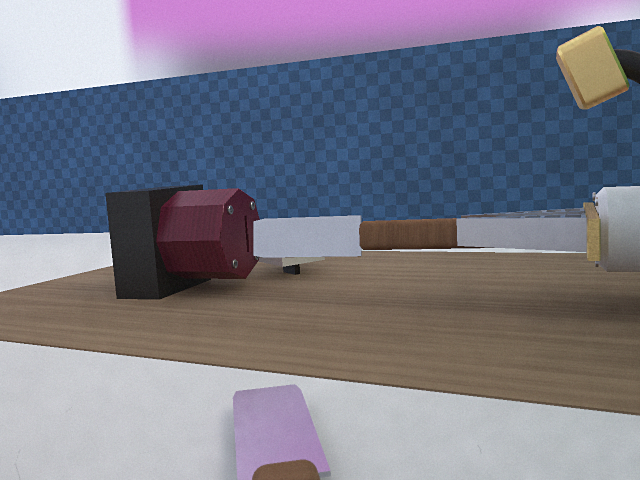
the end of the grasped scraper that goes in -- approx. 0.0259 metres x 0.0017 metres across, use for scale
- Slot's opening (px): (247,234)
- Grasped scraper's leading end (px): (253,238)
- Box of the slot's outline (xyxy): [244, 215, 249, 252]
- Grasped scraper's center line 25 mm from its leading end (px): (288,237)
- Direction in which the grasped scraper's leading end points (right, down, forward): [-0.94, 0.02, 0.33]
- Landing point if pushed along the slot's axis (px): (216,239)
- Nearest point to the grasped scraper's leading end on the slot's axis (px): (281,233)
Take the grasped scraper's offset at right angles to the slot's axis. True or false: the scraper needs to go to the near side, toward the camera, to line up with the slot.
False
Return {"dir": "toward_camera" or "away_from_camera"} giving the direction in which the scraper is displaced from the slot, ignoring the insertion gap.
{"dir": "toward_camera"}
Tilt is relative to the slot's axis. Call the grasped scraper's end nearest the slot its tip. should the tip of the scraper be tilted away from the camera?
yes
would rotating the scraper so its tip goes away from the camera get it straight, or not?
yes
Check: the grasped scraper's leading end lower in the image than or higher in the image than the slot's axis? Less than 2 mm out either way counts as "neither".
Lower
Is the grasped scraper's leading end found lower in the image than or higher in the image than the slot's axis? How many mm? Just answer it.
3.0 mm lower
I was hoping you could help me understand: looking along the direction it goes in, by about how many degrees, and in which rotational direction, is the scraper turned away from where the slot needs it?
12° clockwise
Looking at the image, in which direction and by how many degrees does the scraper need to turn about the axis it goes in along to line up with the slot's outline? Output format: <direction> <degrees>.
counterclockwise 12
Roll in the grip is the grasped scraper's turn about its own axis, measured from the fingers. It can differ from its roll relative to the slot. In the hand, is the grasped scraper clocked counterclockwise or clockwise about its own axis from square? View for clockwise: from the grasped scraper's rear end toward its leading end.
Clockwise
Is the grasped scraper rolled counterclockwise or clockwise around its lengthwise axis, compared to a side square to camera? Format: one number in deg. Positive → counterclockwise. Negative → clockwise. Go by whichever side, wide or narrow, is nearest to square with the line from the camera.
-5
